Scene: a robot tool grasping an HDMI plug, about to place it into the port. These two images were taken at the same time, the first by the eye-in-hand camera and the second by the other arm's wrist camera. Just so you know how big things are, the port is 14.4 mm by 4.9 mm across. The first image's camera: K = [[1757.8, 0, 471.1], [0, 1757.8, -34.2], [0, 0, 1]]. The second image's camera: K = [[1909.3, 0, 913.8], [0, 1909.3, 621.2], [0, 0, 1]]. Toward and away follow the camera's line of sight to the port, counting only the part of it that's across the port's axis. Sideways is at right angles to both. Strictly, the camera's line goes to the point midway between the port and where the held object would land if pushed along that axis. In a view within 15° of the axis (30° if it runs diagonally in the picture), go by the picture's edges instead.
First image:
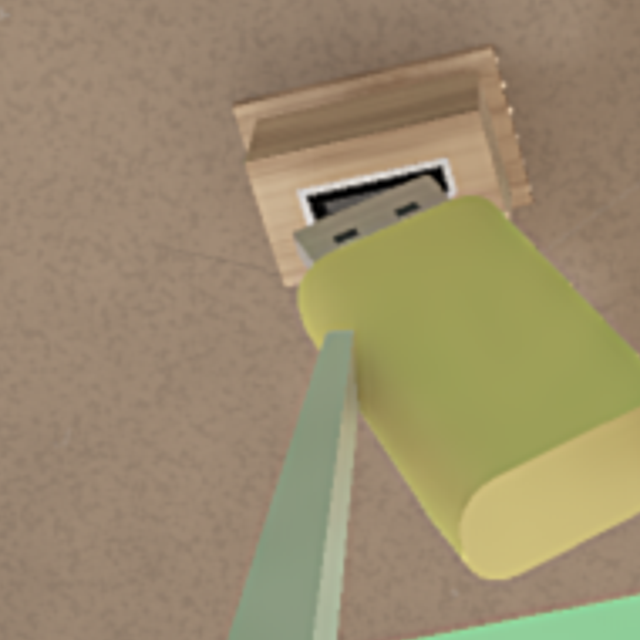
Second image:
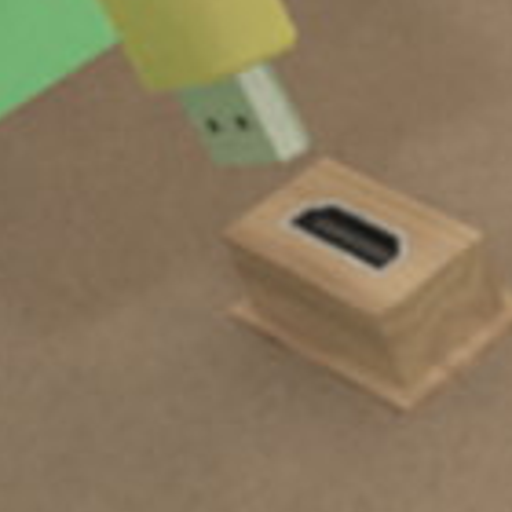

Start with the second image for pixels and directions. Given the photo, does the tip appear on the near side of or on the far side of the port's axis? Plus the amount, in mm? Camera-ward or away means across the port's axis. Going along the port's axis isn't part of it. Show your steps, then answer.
The second image: tip at (268, 155), port at (350, 233)
The first image: tip at (364, 221), port at (379, 200)
Let g be the gap along the axis, d the offset away from the second image's camera, and s the offset to the right in the second image
s ≈ -4.4 mm
In the second image it looks 9.3 mm out along the axis: 0.81 g + 0.59 d + 0.01 s = 9.3
In the first image it looks -1.2 mm across the axis (right is positive): 0.99 d - 0.14 s = -1.2
Solving: g = 12.9 mm, d = -1.8 mm
Final answer: 1.8 mm to the near side

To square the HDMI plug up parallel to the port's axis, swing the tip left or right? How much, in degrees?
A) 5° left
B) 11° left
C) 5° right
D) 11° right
A

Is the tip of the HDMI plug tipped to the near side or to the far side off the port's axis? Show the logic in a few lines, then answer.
If it were straight, the HDMI plug would be seen about 57° from end-on
It's seen about 81° from end-on
Its tail end leans 81 - 57 = 24° to the far side, so its tip points to the near side
Final answer: Near side
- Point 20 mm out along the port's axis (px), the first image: (368, 305)
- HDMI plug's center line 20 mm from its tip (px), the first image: (452, 329)
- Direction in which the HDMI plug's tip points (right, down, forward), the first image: [-0.42, -0.34, 0.84]
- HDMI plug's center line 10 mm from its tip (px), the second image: (217, 57)
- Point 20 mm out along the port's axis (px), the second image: (284, 69)
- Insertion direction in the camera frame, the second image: [0.08, 0.62, 0.78]
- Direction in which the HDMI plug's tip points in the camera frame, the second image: [0.33, 0.82, 0.48]
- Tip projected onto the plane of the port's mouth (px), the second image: (312, 258)
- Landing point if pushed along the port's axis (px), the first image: (372, 158)
